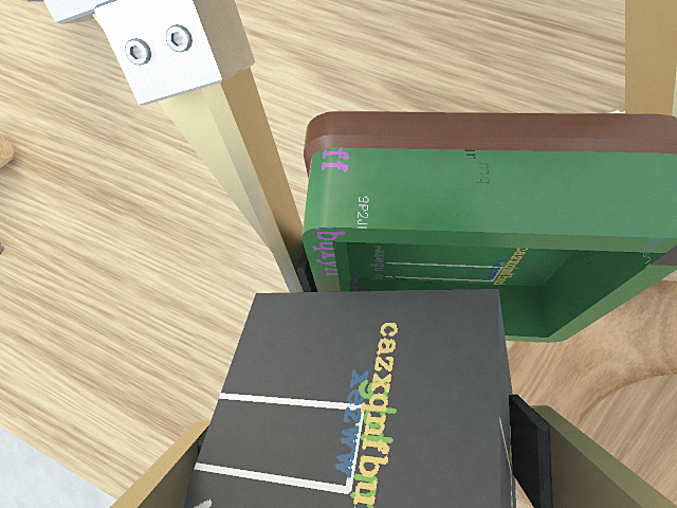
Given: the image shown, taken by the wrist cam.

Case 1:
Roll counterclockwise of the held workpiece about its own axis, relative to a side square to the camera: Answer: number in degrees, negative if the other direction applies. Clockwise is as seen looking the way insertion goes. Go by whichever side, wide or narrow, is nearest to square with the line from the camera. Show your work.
Across its leading end, its midline runs from [300, 345] to [507, 351]
Square to the camera, that would run from [293, 331] to [503, 365]
So it's rolled about 17° counterclockwise
So: 17
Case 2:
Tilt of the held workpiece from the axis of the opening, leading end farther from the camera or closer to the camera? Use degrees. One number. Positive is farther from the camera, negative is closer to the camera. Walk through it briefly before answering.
If it were straight, the held workpiece would be seen about 77° from end-on
It's seen about 65° from end-on
Its rear end leans 77 - 65 = 12° closer to the camera, so its leading end points farther from the camera
So: 12
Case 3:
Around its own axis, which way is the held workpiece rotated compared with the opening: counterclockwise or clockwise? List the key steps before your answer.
Across its leading end, its midline runs from [300, 345] to [507, 351]
Matched to the opening, that would run from [292, 331] to [503, 366]
So it's rolled about 17° counterclockwise
So: counterclockwise
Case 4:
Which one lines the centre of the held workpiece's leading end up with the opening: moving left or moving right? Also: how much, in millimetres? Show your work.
Leading end at [394, 348], opening at [463, 300]
Gap along the axis ≈ 10.5 mm
Pushed straight in, it lands at [395, 302]
Its miss has a component of 68.2 px left
Scale that way ≈ 4.57 px/mm
Offset = 68.2 / 4.57 = 14.9 mm
So: right, 14.9 mm
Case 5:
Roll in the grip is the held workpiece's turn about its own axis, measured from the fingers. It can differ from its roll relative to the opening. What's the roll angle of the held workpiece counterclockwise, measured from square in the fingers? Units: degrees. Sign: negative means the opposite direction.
15
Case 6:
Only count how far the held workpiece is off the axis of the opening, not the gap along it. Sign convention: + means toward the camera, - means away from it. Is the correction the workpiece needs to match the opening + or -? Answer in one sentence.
The correction is +.
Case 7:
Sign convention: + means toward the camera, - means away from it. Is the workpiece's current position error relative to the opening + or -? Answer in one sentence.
The error is -.
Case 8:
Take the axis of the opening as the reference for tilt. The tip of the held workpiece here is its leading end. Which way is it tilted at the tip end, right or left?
right
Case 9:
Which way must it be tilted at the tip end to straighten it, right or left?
left
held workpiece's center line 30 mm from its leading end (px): [374, 500]
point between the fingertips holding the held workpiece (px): [370, 439]
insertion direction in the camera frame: [0.07, -0.91, 0.41]
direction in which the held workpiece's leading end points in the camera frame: [0.19, -0.80, 0.57]
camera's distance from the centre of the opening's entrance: 10.3 cm
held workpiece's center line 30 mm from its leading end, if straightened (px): [391, 504]
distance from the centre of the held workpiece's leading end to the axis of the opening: 15.0 mm
